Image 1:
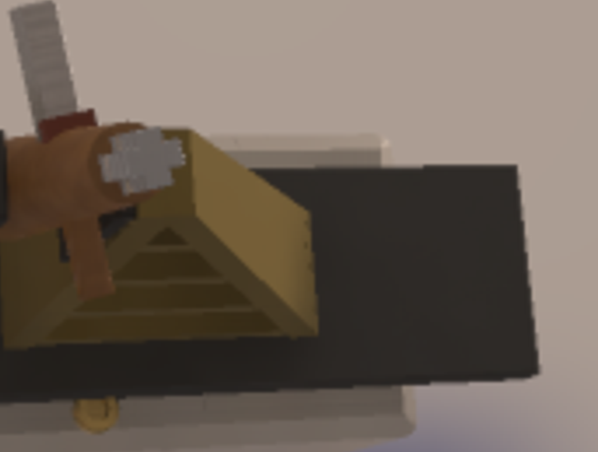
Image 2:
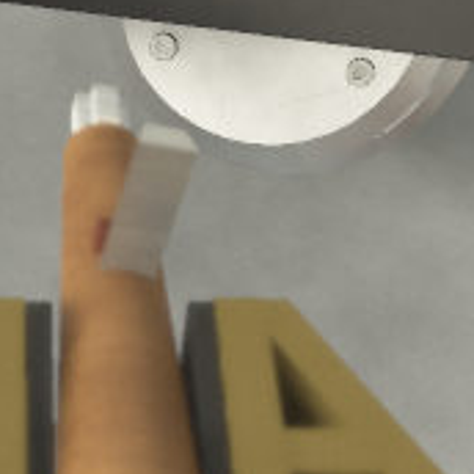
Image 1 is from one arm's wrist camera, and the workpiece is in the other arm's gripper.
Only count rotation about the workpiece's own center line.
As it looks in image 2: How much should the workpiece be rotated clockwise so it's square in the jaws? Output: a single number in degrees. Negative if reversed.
-12

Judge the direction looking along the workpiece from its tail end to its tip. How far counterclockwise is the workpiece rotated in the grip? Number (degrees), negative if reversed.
-12

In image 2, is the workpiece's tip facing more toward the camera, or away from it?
away

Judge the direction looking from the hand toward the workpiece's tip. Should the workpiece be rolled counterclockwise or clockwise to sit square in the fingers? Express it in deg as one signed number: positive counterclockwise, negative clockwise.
+12

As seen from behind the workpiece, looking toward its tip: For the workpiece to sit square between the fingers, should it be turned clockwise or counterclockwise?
counterclockwise
